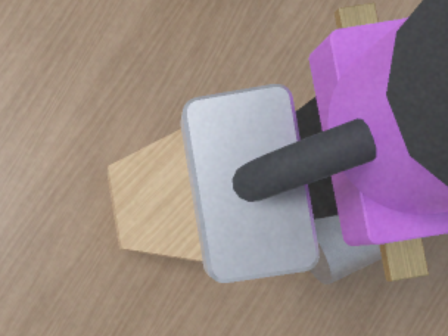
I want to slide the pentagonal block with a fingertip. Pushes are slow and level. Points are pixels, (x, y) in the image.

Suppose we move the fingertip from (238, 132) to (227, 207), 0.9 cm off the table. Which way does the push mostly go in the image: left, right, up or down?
down

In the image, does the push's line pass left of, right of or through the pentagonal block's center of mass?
Right of it

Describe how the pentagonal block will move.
It slides, and turns clockwise by about 30° (seen from above).
